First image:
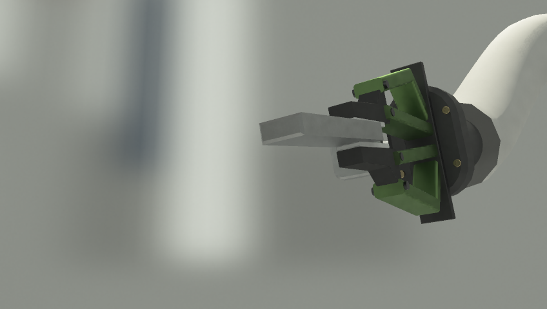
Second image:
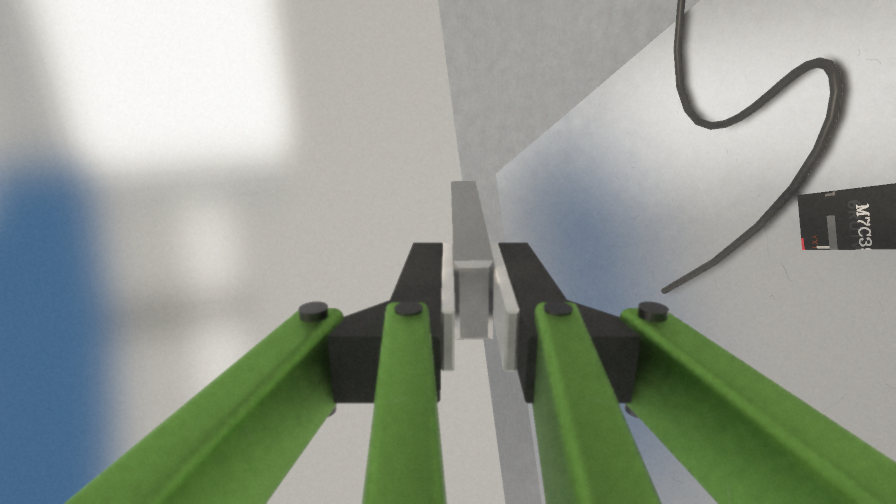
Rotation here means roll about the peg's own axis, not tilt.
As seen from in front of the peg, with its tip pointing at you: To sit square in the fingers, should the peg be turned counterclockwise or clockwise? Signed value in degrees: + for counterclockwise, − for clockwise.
1
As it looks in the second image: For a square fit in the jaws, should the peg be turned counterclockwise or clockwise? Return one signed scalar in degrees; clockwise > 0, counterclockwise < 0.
1
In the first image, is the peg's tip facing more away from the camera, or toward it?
toward
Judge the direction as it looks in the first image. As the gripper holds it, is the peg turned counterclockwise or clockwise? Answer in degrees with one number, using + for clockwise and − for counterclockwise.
1
